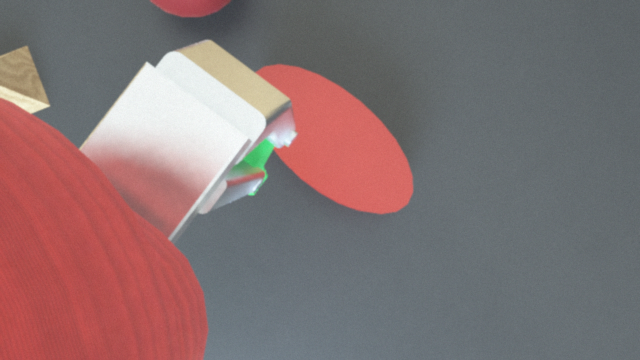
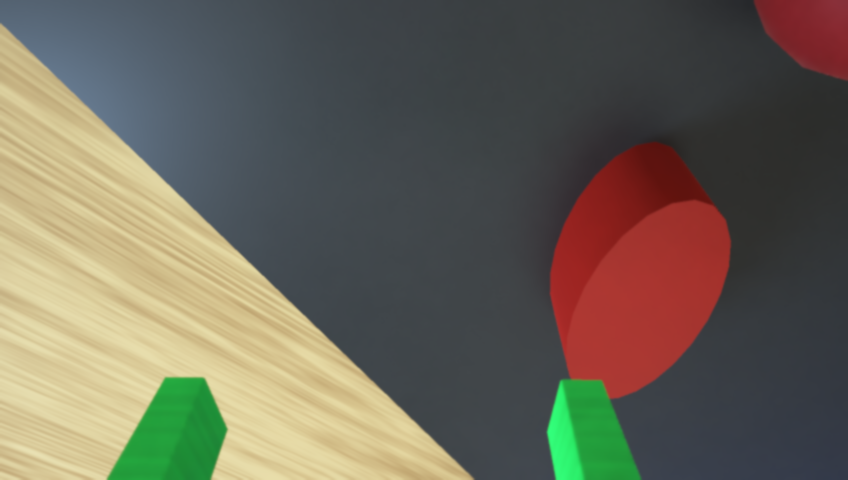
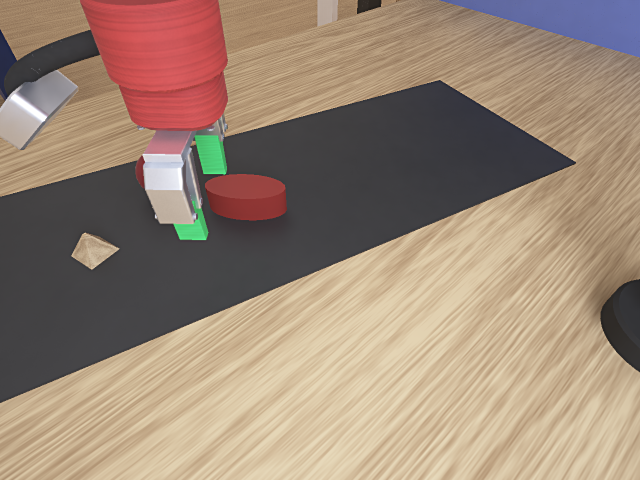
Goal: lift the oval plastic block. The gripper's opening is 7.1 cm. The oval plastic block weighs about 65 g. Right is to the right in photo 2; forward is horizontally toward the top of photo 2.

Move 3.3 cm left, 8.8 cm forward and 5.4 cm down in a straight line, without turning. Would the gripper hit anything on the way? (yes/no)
no
